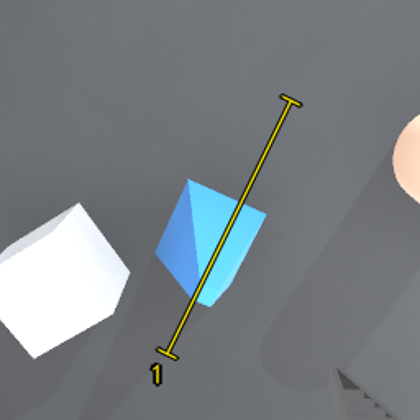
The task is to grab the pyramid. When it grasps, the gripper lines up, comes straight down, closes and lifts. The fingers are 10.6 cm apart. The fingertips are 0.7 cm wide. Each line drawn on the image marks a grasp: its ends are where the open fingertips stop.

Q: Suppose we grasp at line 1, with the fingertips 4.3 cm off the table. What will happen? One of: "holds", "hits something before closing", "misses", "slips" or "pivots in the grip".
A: holds
